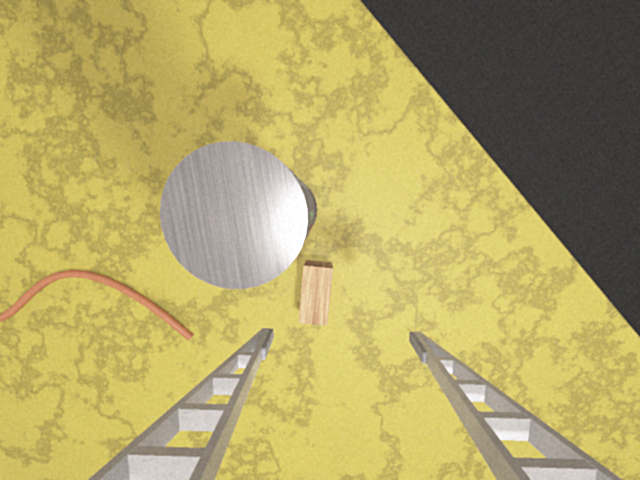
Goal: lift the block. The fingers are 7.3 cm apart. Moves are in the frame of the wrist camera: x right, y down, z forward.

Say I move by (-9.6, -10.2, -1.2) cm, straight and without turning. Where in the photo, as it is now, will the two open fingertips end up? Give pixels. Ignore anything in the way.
(76, 137) and (222, 138)

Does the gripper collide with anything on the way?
Yes
